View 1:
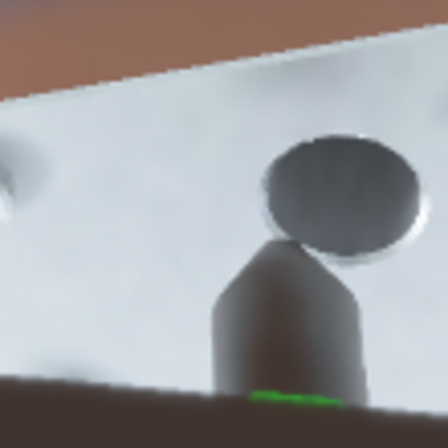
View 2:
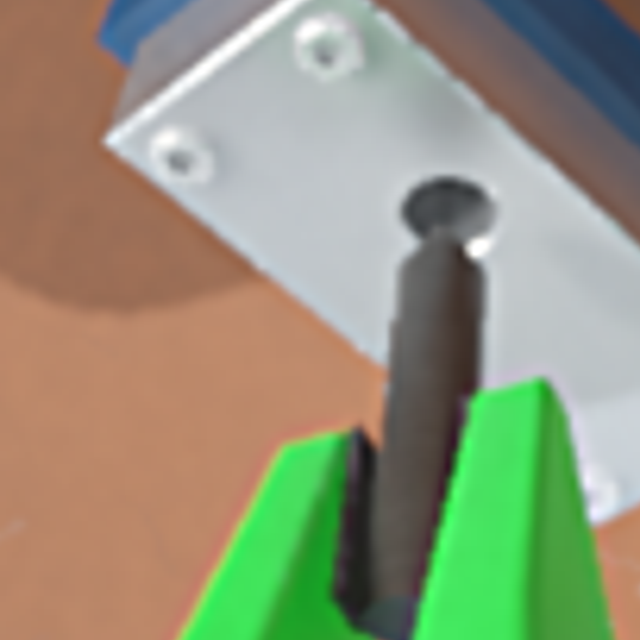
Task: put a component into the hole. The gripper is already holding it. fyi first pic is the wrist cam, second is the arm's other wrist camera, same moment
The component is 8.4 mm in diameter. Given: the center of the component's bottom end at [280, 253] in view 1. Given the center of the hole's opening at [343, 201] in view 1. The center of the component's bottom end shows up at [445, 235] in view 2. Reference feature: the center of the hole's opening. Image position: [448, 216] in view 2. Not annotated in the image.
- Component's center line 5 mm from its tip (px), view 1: [285, 319]
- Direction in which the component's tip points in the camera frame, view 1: [-0.03, -0.57, 0.82]
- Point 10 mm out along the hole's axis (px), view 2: [443, 290]
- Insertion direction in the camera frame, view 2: [0.08, -0.52, 0.85]
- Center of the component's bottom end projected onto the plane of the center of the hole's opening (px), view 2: [448, 186]
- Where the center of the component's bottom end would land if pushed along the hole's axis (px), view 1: [287, 177]
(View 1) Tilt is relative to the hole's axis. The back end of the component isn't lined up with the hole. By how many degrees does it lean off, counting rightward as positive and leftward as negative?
+6°
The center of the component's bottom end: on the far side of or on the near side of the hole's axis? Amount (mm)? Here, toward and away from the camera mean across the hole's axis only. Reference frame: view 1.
Near side, 2 mm
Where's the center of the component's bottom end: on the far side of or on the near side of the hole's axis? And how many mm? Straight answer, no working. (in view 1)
Near side, 2 mm
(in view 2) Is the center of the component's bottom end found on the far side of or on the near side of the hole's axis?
Near side
